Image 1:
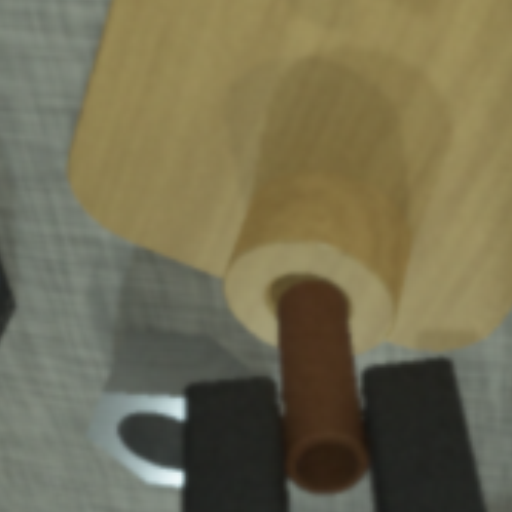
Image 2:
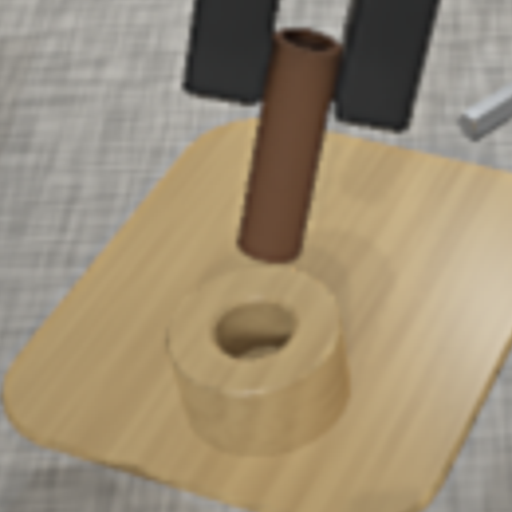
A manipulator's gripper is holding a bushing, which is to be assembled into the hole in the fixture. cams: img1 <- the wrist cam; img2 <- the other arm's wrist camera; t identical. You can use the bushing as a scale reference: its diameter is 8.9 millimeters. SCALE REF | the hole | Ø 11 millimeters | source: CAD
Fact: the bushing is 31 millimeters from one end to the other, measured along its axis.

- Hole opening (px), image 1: (308, 303)
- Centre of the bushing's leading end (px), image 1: (311, 309)
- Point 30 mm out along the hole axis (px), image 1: (254, 485)
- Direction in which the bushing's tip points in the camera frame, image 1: [-0.01, -0.34, 0.94]
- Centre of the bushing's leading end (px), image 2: (269, 247)
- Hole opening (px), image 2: (253, 326)
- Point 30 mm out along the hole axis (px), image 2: (216, 158)
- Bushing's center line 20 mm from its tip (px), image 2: (294, 115)
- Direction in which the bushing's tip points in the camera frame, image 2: [-0.23, 0.85, 0.47]
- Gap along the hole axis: 7.5 mm
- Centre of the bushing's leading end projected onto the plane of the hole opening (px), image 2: (276, 286)
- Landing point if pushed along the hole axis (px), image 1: (323, 267)

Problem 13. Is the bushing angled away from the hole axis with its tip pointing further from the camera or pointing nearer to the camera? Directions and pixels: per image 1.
Further

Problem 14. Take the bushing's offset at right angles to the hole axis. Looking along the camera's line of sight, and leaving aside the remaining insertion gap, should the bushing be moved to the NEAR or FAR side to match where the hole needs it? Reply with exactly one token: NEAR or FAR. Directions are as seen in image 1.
FAR

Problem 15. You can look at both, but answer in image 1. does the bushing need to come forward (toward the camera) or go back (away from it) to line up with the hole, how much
back, 8.1 mm

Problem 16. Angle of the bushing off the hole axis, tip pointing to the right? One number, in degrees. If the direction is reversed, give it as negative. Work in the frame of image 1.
-12

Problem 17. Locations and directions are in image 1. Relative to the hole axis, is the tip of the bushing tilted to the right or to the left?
Left

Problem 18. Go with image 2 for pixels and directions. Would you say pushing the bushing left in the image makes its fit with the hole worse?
No

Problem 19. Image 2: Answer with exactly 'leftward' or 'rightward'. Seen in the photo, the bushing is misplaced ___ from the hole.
rightward
